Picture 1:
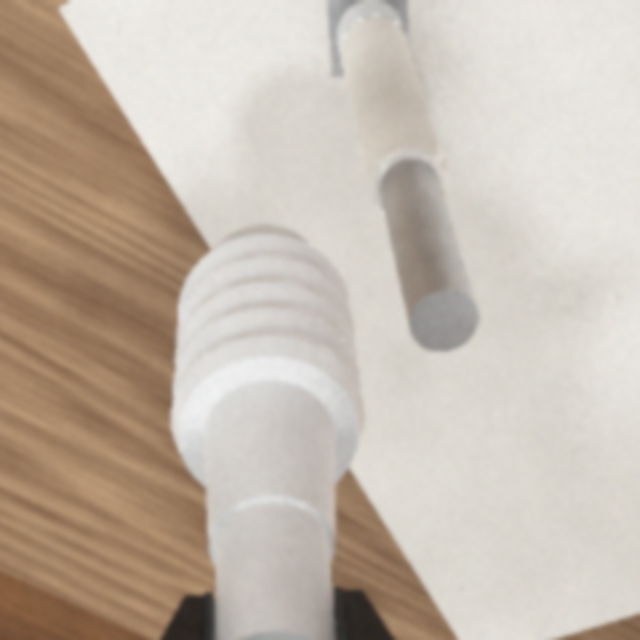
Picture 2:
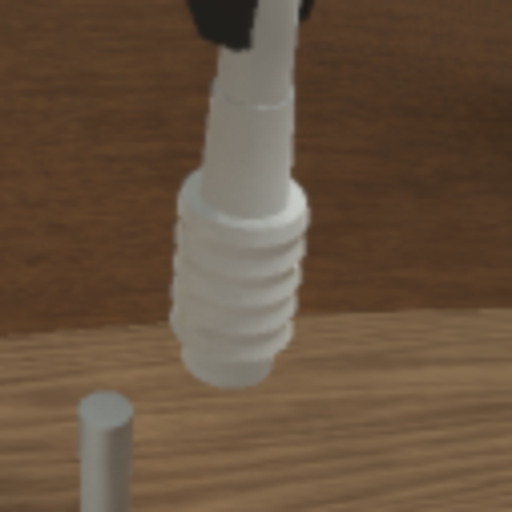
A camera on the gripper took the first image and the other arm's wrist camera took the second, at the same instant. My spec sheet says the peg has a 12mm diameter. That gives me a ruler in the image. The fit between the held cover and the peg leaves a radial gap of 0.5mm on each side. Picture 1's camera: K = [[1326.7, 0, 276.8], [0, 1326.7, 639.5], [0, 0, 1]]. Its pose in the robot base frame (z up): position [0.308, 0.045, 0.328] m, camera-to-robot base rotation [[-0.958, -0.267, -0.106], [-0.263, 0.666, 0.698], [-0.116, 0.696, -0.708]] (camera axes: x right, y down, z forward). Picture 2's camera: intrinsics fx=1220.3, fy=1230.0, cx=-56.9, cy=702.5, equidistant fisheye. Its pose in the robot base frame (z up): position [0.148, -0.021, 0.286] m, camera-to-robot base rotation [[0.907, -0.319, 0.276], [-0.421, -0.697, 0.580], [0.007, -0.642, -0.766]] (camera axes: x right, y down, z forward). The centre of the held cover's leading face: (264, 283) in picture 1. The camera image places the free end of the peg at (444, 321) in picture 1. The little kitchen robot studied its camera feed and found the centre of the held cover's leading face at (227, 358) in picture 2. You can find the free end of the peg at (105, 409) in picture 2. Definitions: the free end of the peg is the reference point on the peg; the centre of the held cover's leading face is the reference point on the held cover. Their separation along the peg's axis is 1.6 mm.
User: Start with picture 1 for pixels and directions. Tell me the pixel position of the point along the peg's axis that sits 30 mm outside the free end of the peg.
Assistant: (470, 422)

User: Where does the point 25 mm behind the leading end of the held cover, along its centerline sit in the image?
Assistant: (266, 363)

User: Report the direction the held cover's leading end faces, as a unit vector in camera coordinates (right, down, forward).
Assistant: [-0.02, -0.68, 0.73]

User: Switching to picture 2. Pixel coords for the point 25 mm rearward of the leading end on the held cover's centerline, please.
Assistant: (236, 269)

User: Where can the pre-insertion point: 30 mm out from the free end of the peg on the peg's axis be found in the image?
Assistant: (104, 301)

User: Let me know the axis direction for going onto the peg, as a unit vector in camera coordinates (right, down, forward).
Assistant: [0.10, 0.55, 0.83]

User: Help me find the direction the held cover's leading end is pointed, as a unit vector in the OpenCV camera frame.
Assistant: [0.08, 0.55, 0.83]

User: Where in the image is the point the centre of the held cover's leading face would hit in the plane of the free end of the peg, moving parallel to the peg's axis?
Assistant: (226, 363)

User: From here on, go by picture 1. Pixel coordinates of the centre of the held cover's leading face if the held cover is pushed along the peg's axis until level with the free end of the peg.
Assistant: (263, 278)

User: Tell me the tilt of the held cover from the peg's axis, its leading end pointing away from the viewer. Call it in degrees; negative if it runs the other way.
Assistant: 1

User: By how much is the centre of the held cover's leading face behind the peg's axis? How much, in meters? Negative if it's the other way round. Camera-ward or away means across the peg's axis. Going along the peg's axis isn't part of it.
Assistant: -0.0144

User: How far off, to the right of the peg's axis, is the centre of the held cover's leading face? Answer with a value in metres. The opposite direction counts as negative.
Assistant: -0.0284

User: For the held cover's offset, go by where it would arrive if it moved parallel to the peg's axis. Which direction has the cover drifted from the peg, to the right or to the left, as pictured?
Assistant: It has drifted to the left.

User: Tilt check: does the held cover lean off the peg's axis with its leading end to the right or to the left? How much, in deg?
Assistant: Right, 1°

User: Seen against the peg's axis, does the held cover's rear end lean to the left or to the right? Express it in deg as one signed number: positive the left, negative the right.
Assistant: 1

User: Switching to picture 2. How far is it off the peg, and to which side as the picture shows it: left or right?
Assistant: 26.6 mm to the right
